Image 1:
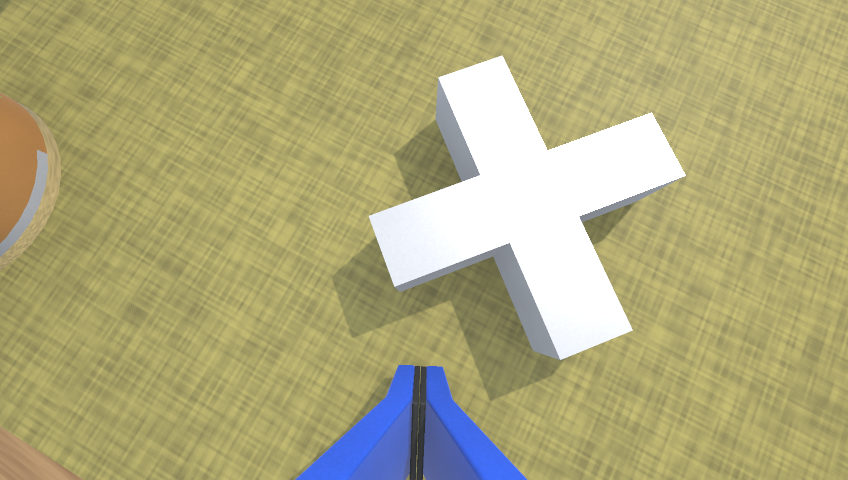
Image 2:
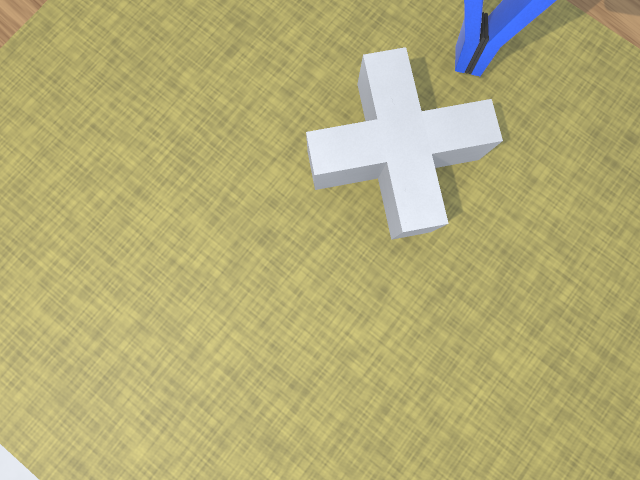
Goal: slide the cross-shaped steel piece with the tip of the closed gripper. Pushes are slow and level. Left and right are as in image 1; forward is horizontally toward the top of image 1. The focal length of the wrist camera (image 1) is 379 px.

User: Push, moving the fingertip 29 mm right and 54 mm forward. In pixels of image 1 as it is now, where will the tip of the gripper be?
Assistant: (505, 231)

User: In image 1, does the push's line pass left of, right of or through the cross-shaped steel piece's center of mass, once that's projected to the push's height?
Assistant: Through it

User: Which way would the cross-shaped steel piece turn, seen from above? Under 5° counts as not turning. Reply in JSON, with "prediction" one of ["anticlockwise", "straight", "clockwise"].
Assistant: {"prediction": "straight"}
